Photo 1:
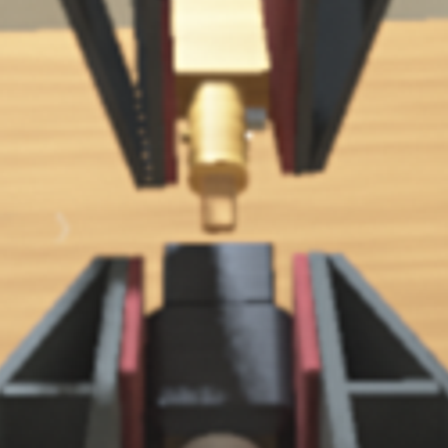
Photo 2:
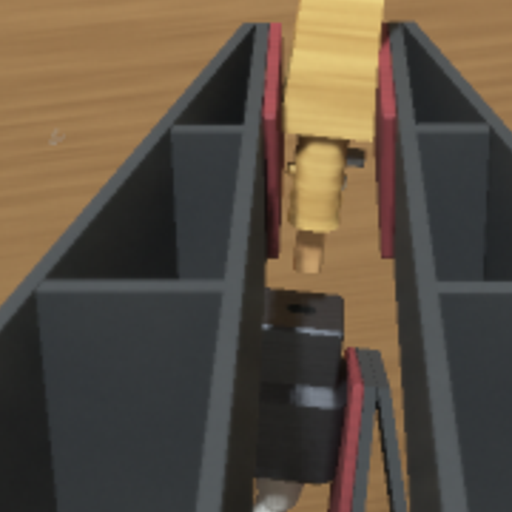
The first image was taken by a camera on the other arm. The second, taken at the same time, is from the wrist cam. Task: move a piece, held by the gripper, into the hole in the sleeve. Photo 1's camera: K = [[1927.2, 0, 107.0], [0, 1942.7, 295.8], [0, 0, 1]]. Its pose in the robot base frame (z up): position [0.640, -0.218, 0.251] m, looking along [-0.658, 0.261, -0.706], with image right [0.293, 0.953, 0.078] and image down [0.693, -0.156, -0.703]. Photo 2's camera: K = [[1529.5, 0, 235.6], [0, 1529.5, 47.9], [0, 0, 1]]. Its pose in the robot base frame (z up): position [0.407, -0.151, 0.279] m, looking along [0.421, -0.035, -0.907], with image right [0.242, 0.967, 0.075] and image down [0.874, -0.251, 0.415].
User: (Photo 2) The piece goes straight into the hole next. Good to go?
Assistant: Yes. It's lined up and straight, so slide it straight in.
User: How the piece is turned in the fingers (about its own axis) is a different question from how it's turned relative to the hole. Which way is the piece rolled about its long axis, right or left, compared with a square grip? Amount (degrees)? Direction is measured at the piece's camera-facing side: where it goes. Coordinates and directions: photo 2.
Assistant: Hard to tell from this view: somewhere between 15° left and 17° right. I'd look again from closer, or from another side.
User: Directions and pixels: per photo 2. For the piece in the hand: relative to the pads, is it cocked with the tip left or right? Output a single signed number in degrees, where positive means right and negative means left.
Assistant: -7
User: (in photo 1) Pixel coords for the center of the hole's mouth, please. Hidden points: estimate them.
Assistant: (218, 270)
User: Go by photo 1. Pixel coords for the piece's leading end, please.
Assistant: (218, 228)
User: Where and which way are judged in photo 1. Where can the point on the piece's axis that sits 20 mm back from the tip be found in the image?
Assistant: (217, 98)
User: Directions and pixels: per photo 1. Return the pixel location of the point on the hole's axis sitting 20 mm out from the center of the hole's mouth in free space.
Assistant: (216, 134)
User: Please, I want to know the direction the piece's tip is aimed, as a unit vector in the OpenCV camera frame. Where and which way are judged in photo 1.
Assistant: [-0.03, 0.72, -0.69]
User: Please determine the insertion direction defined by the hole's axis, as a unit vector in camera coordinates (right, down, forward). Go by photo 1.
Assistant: [-0.03, 0.72, -0.69]
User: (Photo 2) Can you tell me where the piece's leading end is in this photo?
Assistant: (306, 269)
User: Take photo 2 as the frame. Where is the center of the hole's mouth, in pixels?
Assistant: (301, 309)
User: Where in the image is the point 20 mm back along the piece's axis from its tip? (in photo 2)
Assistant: (325, 126)
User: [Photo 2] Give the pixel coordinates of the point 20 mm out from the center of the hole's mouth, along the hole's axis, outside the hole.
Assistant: (318, 169)
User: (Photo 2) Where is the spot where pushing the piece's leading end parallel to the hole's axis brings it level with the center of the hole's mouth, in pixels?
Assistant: (301, 309)
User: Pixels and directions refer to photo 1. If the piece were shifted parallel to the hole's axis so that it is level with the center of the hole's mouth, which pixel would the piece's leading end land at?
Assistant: (218, 270)
